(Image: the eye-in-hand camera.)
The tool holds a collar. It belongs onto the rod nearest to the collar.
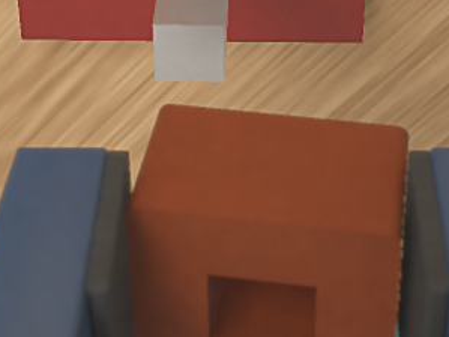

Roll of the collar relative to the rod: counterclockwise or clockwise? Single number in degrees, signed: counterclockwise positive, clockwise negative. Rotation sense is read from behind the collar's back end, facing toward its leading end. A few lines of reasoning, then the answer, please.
Across its leading end, its midline runs from (164, 193) to (403, 219)
Matched to the rod, that would run from (164, 192) to (403, 220)
So it's rolled about 1° counterclockwise
So: 1
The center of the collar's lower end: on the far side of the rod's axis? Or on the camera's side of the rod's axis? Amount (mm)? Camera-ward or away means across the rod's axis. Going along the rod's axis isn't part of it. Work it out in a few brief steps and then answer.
Leading end at (282, 206), rod at (189, 53)
Gap along the axis ≈ 23.8 mm
Pushed straight on, it lands at (280, 64)
Its miss has a component of 7.3 px away from the camera
Scale that way ≈ 6.49 px/mm
Offset = 7.3 / 6.49 = 1.1 mm
So: Far side, 1.1 mm
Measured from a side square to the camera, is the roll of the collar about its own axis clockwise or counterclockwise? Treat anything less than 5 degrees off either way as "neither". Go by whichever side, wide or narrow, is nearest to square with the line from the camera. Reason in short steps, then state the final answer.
Across its leading end, its midline runs from (164, 193) to (403, 219)
Square to the camera, that would run from (164, 182) to (401, 230)
So it's rolled about 7° counterclockwise
So: Counterclockwise
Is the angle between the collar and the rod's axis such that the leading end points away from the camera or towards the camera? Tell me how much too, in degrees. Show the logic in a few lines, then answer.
Leading end at (282, 206)
10 mm back along its center line: (268, 279)
If it were straight, that would be at (283, 280)
The difference has a component of 0.5 px away from the camera
At about 7.17 px/mm, that's 0.5 / 7.17 = 0.1 mm
Its back end leans asin(0.1 / 10) = 1° that way, so its leading end points towards the camera
So: Towards, 1 degree
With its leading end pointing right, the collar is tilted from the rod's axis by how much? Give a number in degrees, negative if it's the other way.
8
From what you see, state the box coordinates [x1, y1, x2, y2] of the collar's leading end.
[159, 100, 409, 304]
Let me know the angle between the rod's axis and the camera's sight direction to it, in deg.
38 degrees
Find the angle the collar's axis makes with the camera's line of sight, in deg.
45 degrees
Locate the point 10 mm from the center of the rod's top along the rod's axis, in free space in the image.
(184, 108)
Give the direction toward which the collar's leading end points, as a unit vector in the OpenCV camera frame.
[0.14, -0.47, 0.87]
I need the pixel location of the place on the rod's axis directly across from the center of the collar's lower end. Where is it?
(176, 194)
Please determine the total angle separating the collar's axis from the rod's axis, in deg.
8 degrees
